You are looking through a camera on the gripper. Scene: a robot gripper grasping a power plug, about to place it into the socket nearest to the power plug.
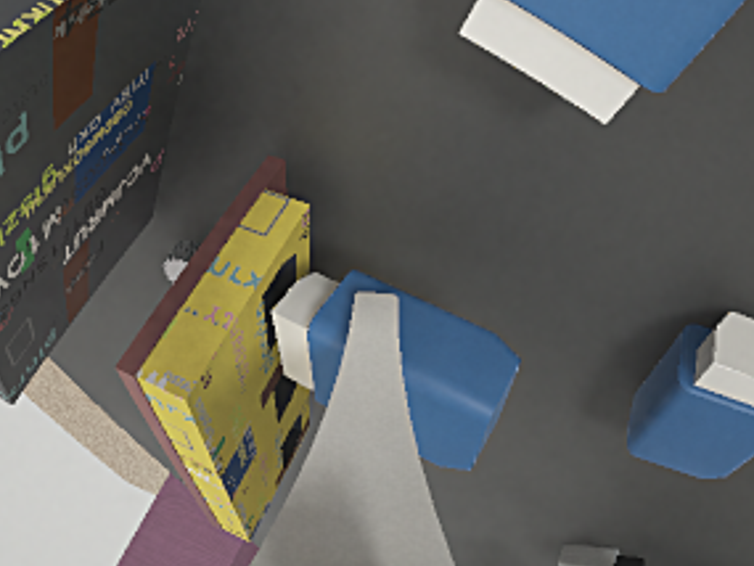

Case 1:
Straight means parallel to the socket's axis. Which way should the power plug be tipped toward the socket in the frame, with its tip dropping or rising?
dropping
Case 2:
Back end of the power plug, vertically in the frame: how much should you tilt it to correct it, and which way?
4°, up
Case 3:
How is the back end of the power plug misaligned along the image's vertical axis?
Tilted down
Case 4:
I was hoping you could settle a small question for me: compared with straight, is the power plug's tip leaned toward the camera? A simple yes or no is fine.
No
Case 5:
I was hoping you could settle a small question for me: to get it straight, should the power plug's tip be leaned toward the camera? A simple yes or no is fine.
Yes
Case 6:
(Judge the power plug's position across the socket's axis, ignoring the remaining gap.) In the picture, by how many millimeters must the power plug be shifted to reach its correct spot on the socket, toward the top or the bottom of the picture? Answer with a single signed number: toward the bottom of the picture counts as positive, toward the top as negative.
-2.5 mm
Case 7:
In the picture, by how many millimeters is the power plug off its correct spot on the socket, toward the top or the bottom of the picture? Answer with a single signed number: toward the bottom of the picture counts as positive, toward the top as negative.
+2.5 mm
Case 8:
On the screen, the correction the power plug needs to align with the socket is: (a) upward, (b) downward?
(a) upward
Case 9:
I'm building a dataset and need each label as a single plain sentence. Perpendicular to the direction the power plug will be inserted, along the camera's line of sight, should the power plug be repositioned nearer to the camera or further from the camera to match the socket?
It should be repositioned further from the camera.
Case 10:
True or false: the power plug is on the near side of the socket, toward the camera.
True
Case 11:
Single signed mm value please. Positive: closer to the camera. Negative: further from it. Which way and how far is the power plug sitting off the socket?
4.6
